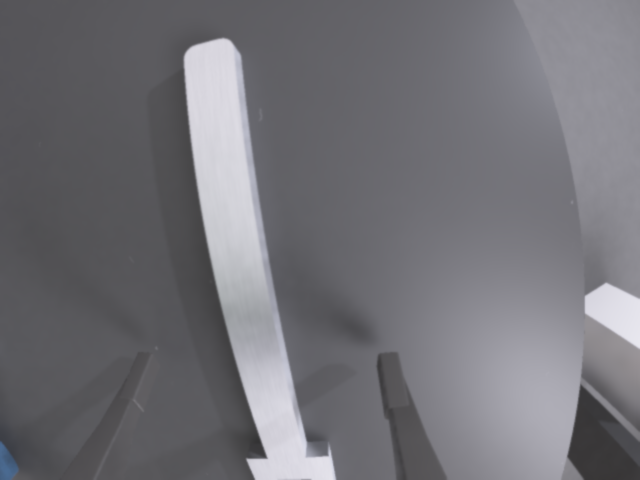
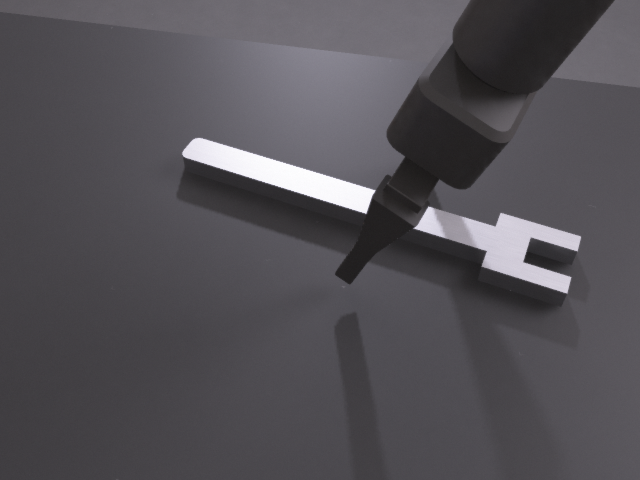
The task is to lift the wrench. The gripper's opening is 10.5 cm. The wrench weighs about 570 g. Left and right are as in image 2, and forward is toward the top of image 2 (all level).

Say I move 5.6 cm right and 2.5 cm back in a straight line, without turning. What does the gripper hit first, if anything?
Nothing
